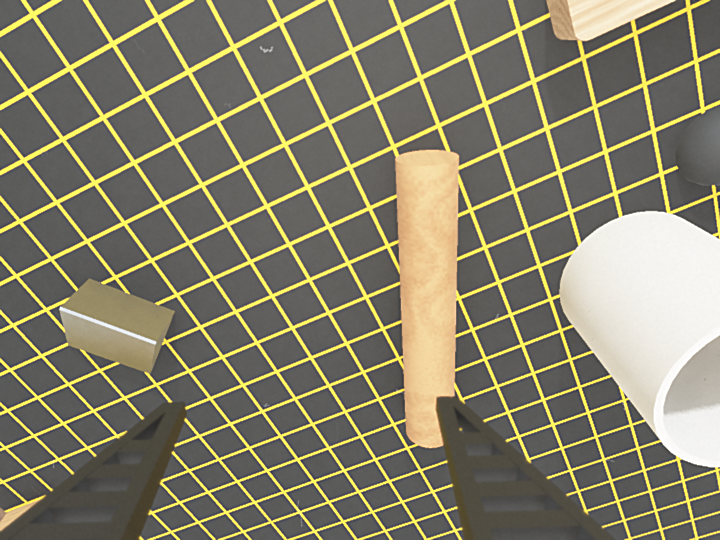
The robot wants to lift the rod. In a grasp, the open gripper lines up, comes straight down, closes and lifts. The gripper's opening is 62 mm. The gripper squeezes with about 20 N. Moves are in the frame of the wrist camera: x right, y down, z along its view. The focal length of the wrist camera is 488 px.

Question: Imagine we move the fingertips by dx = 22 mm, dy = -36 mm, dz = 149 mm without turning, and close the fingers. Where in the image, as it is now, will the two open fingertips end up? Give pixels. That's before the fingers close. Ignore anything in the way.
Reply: (322, 266) and (433, 265)

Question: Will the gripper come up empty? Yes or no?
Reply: Yes

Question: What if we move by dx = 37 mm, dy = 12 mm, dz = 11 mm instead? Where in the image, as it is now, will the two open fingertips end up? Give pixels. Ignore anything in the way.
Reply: (338, 441) and (566, 436)

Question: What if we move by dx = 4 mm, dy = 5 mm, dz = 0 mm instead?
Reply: (202, 429) and (452, 424)
